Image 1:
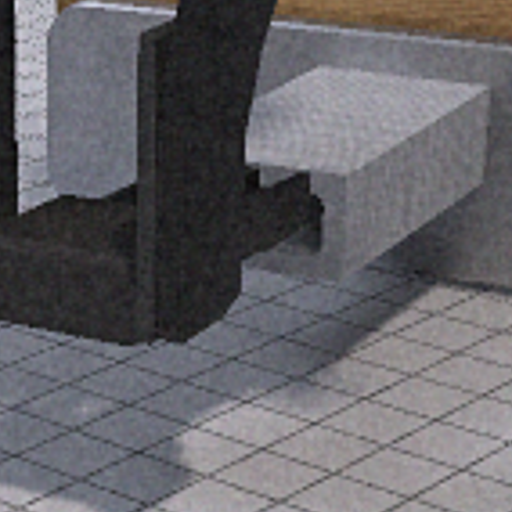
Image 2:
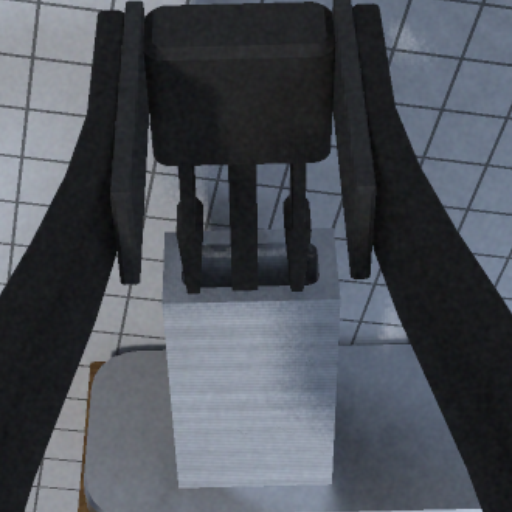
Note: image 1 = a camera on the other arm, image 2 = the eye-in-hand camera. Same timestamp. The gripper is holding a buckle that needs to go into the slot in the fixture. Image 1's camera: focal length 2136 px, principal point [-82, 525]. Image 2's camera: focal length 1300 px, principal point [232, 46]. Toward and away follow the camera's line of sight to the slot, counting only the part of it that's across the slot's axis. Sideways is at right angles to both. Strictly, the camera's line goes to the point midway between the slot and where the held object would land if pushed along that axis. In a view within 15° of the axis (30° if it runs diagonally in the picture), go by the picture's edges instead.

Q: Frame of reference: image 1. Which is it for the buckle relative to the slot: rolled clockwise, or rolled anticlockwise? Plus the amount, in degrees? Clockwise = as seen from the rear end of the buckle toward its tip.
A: 0°

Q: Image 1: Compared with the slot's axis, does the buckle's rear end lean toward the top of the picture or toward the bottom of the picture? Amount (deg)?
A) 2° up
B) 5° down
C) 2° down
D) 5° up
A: A

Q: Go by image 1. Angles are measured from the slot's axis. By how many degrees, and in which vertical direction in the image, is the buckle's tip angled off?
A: 2° down

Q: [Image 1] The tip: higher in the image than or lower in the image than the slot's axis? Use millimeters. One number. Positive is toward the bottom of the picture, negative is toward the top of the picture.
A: -2.4

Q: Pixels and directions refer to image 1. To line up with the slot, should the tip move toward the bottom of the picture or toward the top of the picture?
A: Down

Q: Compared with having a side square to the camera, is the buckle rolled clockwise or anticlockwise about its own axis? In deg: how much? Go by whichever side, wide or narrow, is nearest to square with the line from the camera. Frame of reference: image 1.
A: Clockwise, 32°

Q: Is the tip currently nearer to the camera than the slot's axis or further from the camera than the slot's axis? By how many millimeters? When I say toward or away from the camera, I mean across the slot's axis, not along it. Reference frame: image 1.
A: Nearer, 2.7 mm

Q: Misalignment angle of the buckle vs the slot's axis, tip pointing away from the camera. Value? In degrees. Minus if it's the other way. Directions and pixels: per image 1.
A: 1
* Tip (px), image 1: [247, 191]
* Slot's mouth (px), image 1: [249, 214]
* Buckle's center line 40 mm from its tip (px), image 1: [68, 280]
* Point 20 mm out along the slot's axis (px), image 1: [166, 264]
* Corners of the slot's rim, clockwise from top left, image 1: [178, 172], [324, 194], [321, 258], [177, 234]
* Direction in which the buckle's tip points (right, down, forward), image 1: [0.56, -0.34, 0.75]
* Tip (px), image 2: [244, 274]
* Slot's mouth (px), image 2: [250, 264]
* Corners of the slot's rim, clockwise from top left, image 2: [182, 245], [316, 241], [320, 284], [181, 288]
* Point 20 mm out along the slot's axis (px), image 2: [247, 159]
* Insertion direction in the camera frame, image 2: [0.02, 0.77, 0.64]
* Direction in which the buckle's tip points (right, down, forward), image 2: [0.02, 0.74, 0.67]
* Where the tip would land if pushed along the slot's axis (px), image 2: [245, 285]
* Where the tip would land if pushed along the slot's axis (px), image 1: [255, 186]
